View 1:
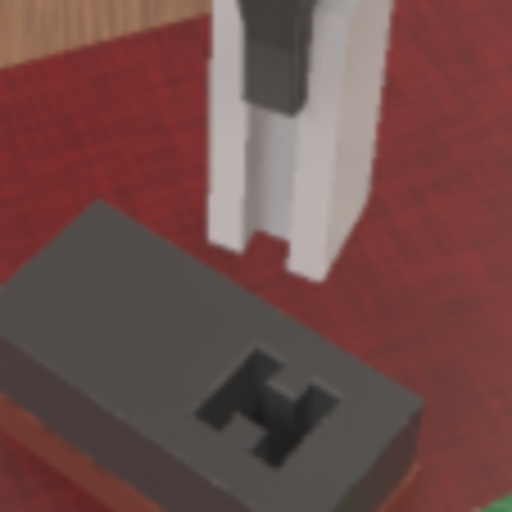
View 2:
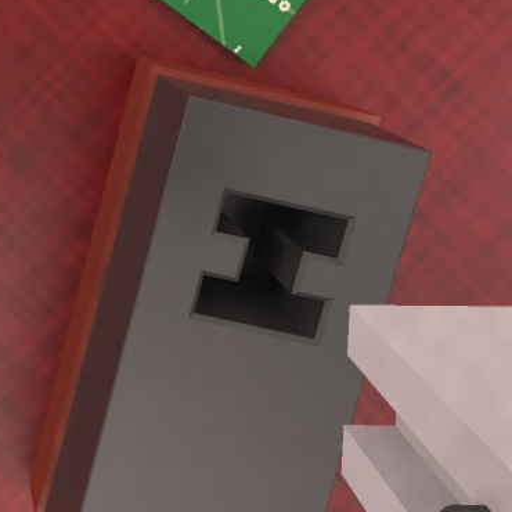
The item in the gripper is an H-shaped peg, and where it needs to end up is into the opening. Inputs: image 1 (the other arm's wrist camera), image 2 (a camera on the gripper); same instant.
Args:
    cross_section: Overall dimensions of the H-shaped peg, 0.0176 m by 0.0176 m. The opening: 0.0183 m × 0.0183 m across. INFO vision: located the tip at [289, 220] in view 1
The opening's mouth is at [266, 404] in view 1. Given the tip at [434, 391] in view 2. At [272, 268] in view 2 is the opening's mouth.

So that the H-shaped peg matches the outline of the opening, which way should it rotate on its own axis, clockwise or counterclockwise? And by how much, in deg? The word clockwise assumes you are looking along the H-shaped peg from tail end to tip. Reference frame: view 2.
clockwise, 13 degrees

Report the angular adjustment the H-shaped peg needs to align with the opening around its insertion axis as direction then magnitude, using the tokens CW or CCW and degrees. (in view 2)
CW 13

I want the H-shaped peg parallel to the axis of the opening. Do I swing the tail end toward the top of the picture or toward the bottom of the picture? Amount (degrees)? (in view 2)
down, 1 degree

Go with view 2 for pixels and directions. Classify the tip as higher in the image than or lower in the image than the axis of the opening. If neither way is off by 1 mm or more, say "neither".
higher

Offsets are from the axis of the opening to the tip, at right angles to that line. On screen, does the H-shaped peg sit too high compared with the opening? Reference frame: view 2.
Yes

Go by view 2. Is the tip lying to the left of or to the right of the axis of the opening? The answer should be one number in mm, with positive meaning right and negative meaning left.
1.0

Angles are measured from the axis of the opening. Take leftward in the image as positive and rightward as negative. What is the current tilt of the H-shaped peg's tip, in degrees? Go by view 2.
-3°

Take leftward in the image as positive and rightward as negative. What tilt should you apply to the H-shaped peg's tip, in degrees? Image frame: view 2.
3°
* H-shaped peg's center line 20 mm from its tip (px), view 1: [296, 120]
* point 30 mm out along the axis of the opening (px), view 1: [269, 300]
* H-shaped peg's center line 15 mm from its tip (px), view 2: [499, 457]
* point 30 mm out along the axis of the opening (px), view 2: [344, 341]
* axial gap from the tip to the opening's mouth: 52.5 mm
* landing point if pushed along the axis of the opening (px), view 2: [280, 246]
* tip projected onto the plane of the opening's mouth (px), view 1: [280, 415]

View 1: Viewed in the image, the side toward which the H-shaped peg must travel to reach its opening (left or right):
Left
